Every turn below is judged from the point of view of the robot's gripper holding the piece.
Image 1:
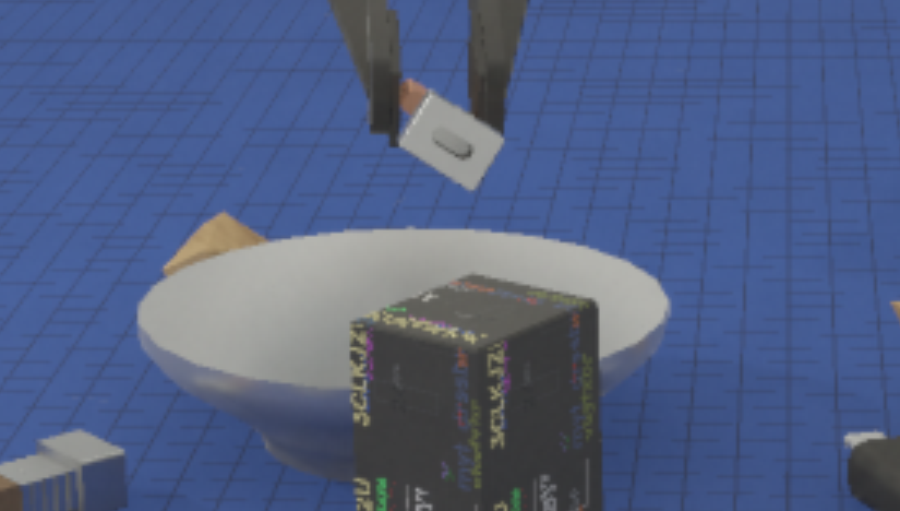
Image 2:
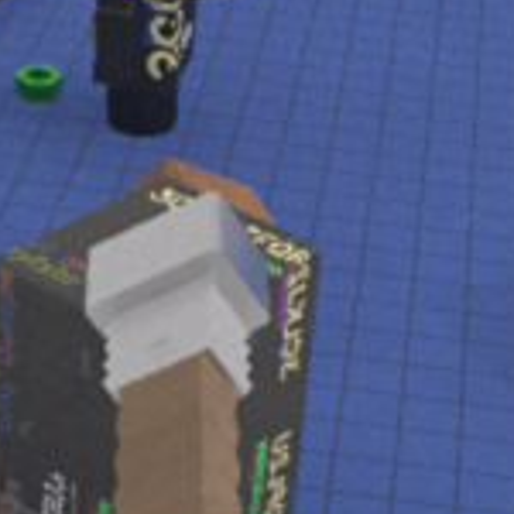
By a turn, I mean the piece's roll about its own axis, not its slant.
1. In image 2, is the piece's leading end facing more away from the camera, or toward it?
Away

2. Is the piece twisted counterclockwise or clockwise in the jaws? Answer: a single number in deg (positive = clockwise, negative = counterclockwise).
-31
